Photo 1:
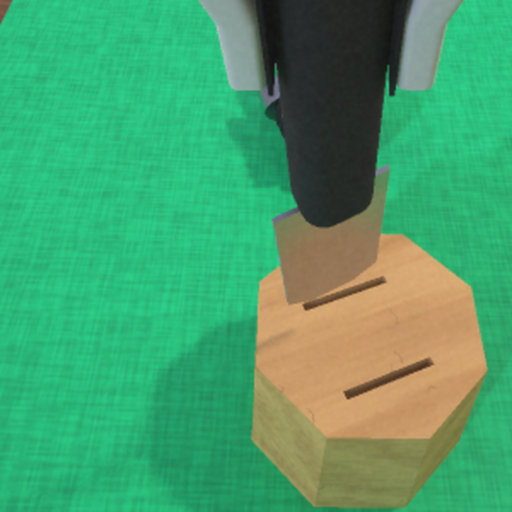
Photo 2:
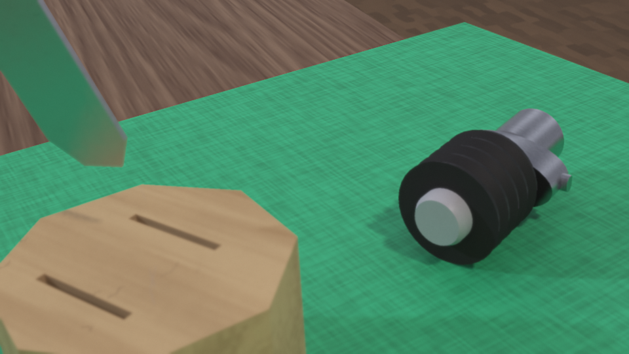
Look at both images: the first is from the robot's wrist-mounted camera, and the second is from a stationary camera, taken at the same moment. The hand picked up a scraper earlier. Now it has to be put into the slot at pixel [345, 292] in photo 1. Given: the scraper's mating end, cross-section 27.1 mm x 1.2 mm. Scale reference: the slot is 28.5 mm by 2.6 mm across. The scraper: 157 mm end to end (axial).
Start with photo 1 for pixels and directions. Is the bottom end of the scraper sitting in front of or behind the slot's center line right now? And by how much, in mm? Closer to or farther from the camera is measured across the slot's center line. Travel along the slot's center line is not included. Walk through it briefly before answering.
Photo 1: leading end at [332, 289], slot at [345, 292]
Photo 2: leading end at [103, 165], slot at [173, 231]
Let g be the gap along the axis, d the offset away from photo 1's camera, and s the offset to the right in photo 1
s ≈ -4.1 mm
In photo 1 it looks 0.3 mm out along the axis: 0.56 g + 0.83 d + 0.01 s = 0.3
In photo 2 it looks 17.8 mm out along the axis: 0.85 g + 0.09 d - 0.52 s = 17.8
Solving: g = 19.8 mm, d = -13.0 mm
Final answer: 13.0 mm in front
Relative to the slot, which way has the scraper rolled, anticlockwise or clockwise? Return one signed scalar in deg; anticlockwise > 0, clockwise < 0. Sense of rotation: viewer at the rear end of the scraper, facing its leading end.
3
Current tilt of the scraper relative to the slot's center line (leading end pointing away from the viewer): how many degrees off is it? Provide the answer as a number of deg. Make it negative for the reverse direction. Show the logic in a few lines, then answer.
Leading end at [332, 289]
50 mm back along its center line: [331, 230]
If it were straight, that would be at [350, 170]
The difference has a component of 53.7 px toward the viewer
At about 3.25 px/mm, that's 53.7 / 3.25 = 16.5 mm
Its rear end leans asin(16.5 / 50) = 19° that way, so its leading end points away from the viewer
Final answer: 19
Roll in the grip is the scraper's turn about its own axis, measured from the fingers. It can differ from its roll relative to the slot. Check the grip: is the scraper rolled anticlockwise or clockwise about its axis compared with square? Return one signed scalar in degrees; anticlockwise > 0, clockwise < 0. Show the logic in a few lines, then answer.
Across its leading end, its midline runs from [311, 299] to [352, 278]
Square in the fingers, that would run from [308, 289] to [355, 289]
So it's rolled about 26° anticlockwise
Final answer: 26
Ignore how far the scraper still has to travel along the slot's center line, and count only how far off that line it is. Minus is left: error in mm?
-4.1 mm
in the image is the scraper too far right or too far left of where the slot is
too far left
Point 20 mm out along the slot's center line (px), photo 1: [352, 253]
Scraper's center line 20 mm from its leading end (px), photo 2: [58, 95]
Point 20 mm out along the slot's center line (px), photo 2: [162, 159]
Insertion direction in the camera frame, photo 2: [0.05, 0.87, 0.49]
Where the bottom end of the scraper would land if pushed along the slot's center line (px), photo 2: [117, 236]
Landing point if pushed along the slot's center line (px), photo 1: [326, 327]
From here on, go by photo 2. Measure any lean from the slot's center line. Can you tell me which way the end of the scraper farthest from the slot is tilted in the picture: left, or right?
Left
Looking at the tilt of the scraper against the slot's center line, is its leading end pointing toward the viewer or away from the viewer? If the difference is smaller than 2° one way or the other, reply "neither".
neither
